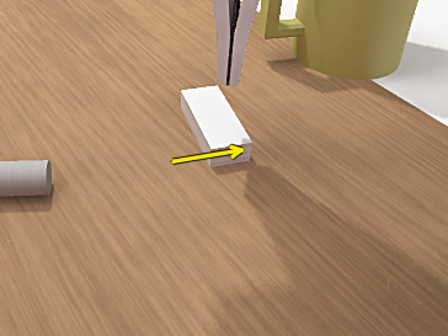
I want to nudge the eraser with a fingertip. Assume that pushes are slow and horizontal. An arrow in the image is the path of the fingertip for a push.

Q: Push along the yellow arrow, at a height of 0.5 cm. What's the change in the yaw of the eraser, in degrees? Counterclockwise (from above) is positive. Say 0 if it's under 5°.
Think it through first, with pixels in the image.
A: The push goes from (173, 161) to (241, 150).
In the image, it goes mostly right.
The center of mass is at (213, 123).
The push's line passes below the center of mass.
Pushing right, below the center of mass, turns it counterclockwise.
Answer: 43
